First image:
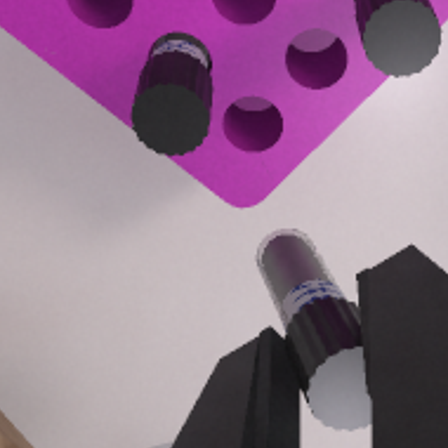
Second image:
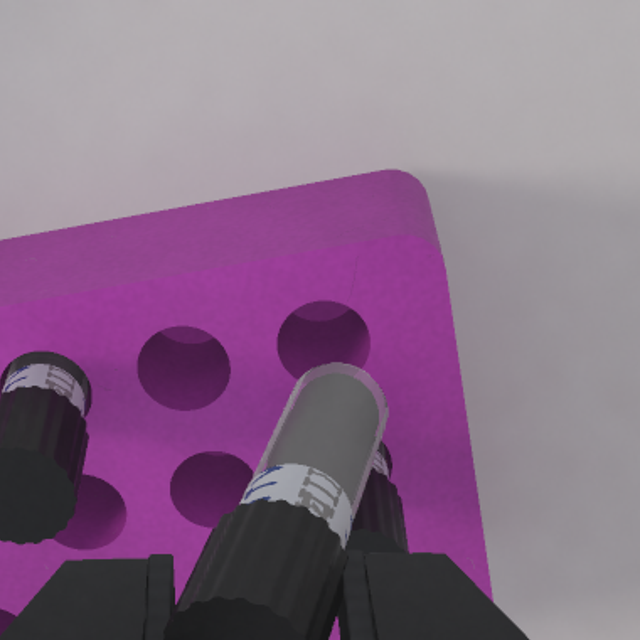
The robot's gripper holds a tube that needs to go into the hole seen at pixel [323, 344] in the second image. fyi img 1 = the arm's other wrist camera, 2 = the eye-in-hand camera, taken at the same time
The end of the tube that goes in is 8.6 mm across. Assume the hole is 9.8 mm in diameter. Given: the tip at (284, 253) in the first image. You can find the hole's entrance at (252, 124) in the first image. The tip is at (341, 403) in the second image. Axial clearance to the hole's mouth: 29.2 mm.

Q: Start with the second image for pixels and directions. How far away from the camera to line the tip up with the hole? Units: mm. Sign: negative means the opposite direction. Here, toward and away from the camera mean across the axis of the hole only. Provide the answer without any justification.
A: 8
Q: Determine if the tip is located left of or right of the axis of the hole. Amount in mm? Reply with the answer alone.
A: Right, 1 mm
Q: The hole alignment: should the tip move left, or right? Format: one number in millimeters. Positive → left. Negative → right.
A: 1
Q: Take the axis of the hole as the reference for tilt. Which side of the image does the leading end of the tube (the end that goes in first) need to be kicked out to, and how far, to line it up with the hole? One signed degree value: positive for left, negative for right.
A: 13°
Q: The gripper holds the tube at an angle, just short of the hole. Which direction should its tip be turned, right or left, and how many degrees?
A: Left, 13 degrees
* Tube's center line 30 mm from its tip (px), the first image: (335, 353)
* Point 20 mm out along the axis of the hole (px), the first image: (253, 181)
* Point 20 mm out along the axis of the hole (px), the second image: (330, 435)
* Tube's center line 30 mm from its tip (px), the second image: (264, 594)
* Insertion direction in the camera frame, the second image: [-0.04, -0.56, 0.83]
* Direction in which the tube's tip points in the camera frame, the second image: [0.18, -0.56, 0.81]
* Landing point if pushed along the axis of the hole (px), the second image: (329, 272)
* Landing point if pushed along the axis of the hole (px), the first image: (280, 162)
